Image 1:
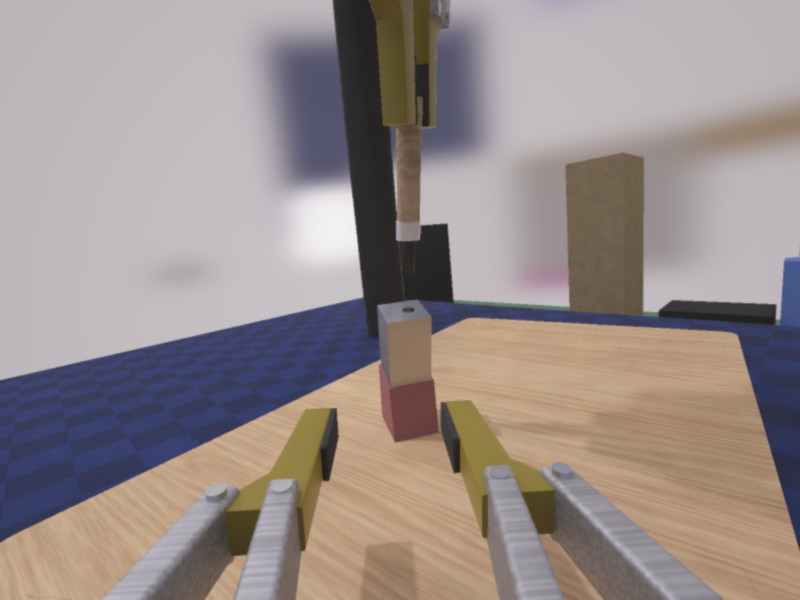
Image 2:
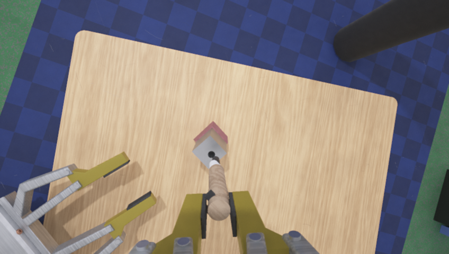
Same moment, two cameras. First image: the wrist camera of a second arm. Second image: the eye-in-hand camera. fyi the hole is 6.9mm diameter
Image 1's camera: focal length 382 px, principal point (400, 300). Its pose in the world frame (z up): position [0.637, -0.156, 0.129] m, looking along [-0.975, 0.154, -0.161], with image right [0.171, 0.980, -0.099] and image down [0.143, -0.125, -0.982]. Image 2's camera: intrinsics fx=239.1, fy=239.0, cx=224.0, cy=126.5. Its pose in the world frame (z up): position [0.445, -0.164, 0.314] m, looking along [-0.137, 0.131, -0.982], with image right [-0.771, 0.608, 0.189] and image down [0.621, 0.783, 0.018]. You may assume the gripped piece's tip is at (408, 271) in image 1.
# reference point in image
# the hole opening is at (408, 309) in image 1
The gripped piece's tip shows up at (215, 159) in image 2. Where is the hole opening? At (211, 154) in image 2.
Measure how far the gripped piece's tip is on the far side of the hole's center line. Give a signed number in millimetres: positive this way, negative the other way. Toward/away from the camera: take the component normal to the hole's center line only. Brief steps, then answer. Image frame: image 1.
Image 1: leading end at (408, 271), hole at (408, 309)
Image 2: leading end at (215, 159), hole at (211, 154)
Let g be the gap along the axis, d the offset away from image 1's camera, and s the offset to the right in image 1
s ≈ 0.4 mm
In image 1 it looks 20.3 mm out along the axis: 0.91 g + 0.42 d = 20.3
In image 2 it looks 4.3 mm across the axis (right is positive): 0.81 d + 0.58 s = 4.3
Solving: g = 20.0 mm, d = 5.0 mm
So: 5.0

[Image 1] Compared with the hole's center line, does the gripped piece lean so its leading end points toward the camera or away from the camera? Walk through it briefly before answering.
If it were straight, the gripped piece would be seen about 71° from end-on
It's seen about 74° from end-on
Its back end leans 74 - 71 = 3° away from the camera, so its leading end points toward the camera
So: Toward

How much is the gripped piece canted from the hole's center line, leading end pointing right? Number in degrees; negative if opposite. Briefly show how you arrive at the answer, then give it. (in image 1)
Leading end at (408, 271)
50 mm back along its center line: (408, 171)
If it were straight, that would be at (405, 171)
The difference has a component of 3.3 px right
At about 2.1 px/mm, that's 3.3 / 2.1 = 1.6 mm
Its back end leans asin(1.6 / 50) = 2° that way, so its leading end points left
So: -2
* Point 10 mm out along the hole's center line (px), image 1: (407, 292)
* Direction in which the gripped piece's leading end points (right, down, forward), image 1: [0.00, 0.94, 0.35]
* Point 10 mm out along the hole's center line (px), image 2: (210, 157)
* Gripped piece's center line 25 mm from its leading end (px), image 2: (216, 170)
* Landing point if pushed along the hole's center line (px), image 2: (216, 152)
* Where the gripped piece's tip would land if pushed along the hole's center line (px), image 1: (409, 306)

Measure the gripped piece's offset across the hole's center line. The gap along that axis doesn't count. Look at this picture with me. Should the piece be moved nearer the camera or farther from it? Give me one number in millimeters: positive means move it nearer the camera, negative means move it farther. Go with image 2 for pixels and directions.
-2.4 mm
